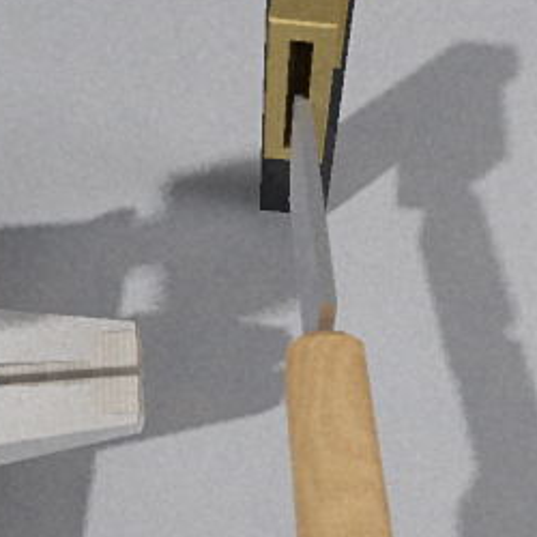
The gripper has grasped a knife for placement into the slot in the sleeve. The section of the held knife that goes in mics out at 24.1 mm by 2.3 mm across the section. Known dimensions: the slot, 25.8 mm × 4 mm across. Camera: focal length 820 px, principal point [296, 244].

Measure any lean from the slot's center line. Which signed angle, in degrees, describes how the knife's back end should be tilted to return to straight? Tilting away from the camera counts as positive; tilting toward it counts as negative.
+3°

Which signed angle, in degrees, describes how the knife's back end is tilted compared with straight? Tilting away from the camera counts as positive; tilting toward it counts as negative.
-3°

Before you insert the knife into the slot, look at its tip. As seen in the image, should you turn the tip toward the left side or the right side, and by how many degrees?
The right side, 9 degrees

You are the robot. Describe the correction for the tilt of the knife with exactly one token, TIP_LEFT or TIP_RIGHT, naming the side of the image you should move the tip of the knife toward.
TIP_RIGHT

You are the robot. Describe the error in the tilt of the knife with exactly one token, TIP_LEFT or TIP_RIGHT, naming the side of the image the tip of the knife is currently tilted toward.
TIP_LEFT

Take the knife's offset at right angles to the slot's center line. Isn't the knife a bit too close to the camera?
No

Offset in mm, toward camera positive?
-5.3 mm
